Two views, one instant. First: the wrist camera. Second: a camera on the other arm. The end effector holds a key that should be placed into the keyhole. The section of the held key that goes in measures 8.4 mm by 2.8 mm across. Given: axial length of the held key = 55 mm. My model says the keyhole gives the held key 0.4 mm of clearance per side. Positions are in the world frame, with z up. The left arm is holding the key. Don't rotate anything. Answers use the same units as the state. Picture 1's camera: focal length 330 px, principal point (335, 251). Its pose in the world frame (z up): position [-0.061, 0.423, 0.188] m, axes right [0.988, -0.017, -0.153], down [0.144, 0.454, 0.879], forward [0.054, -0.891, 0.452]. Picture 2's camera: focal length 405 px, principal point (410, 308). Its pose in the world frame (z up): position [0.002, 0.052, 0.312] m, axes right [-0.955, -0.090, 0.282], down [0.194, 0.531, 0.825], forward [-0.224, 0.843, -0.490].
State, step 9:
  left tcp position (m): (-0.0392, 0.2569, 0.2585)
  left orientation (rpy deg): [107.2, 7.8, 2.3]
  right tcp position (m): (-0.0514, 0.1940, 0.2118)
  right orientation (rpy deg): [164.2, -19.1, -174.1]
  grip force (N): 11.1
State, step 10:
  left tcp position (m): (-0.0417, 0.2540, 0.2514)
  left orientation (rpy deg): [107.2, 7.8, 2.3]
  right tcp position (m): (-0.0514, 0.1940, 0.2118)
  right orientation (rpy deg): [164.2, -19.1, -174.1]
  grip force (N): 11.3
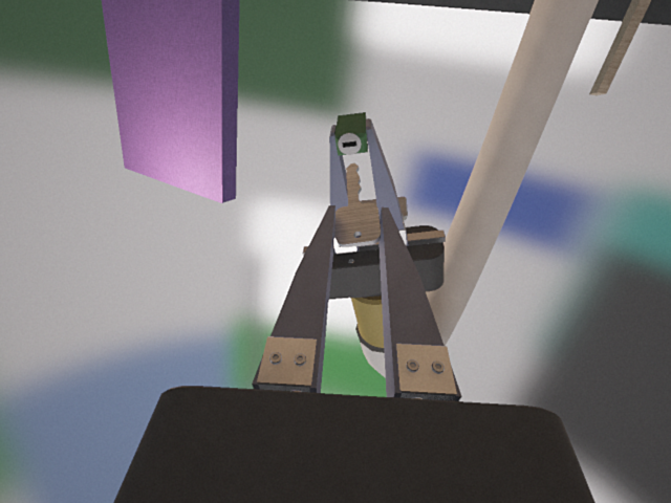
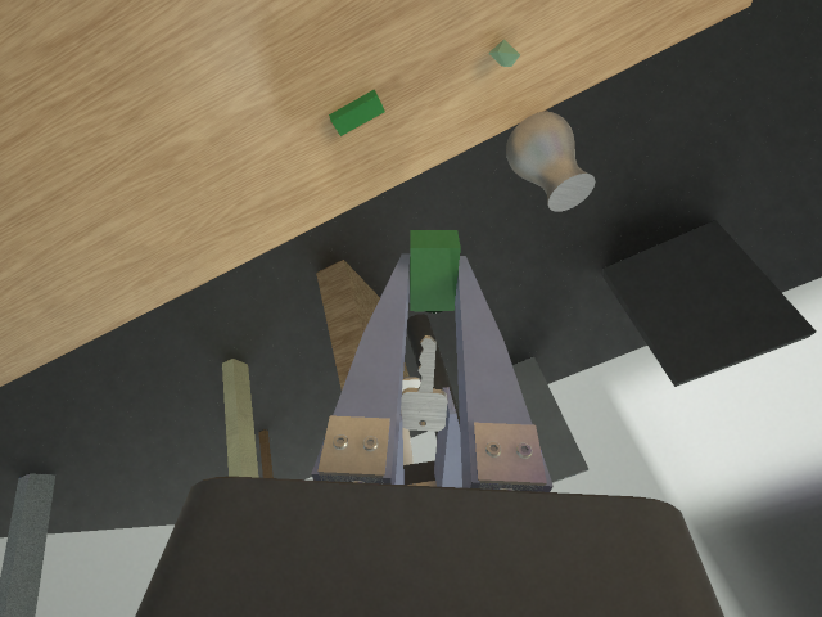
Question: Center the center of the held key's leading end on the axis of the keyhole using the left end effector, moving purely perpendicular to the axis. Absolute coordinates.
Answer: (-0.0451, 0.2551, 0.2478)
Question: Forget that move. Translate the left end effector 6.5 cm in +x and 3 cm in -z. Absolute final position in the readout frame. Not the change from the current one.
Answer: (0.0233, 0.2540, 0.2214)
